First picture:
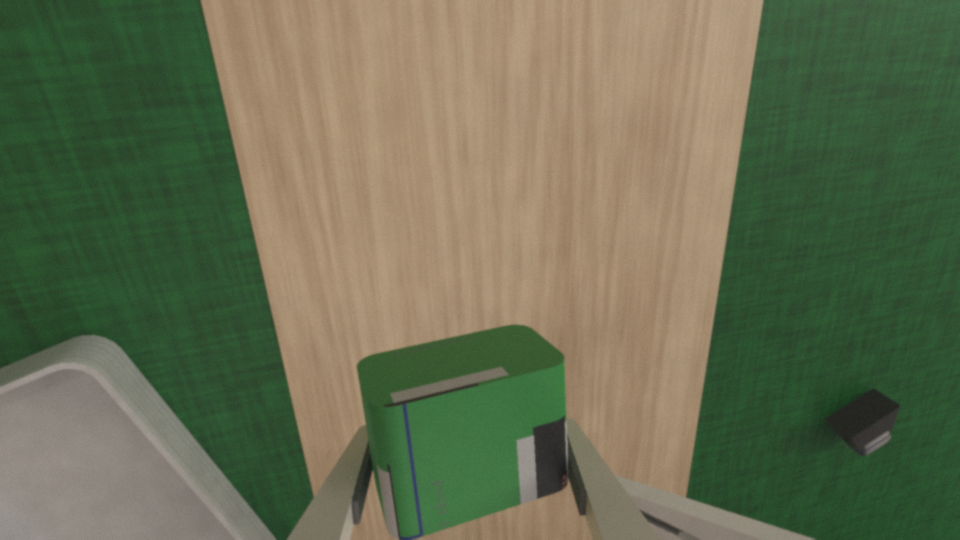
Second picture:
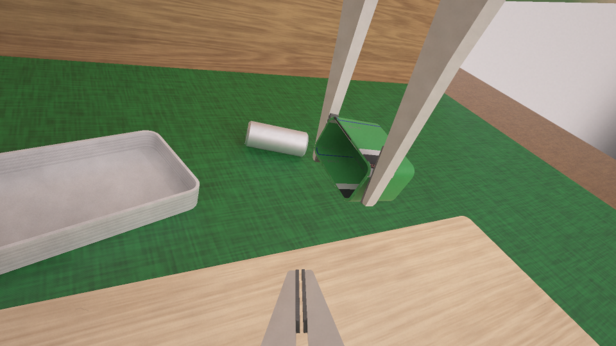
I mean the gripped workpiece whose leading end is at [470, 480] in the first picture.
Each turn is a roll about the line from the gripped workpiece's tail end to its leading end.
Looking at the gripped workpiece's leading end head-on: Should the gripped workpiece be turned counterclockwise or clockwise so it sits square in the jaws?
counterclockwise
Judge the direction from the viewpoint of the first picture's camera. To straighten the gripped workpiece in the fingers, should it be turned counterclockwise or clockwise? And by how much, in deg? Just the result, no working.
clockwise, 18°
